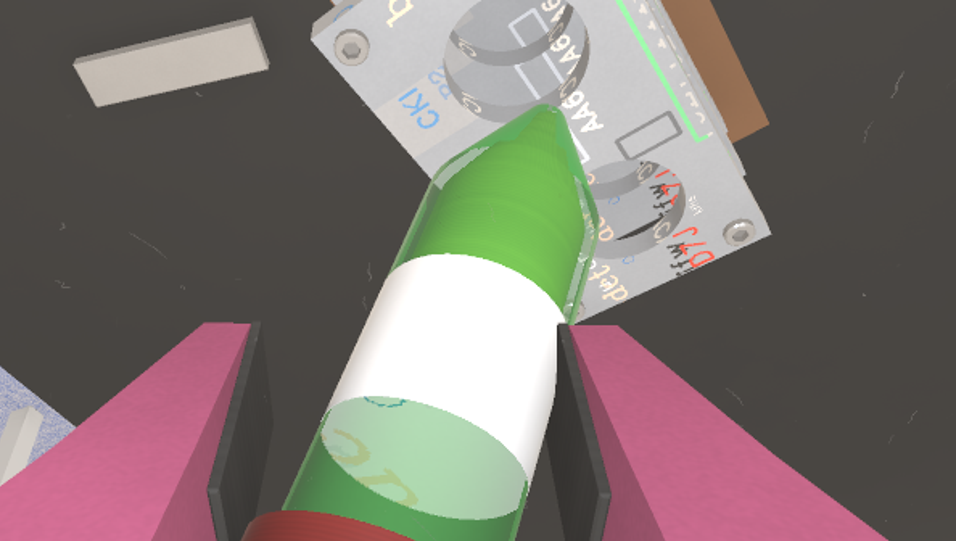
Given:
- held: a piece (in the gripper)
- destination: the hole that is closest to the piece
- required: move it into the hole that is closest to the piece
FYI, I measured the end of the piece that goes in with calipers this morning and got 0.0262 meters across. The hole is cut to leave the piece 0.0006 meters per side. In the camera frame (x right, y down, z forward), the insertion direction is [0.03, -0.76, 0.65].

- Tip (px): (545, 121)
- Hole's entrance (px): (516, 60)
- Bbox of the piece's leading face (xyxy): [526, 103, 565, 137]
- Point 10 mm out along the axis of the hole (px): (520, 88)
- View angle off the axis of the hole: 29.7 degrees
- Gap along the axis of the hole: 28 mm
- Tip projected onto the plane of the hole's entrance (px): (530, 35)
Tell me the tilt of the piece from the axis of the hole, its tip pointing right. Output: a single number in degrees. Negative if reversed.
+18.6
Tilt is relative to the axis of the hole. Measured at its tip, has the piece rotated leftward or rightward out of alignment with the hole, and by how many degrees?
Rightward, 18.6°
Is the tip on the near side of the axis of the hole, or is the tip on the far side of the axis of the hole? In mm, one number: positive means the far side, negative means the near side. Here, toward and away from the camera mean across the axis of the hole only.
-4
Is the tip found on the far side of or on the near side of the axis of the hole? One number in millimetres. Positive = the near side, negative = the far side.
+4
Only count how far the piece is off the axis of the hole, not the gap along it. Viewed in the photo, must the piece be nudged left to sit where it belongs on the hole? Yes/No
Yes
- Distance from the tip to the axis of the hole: 5 mm
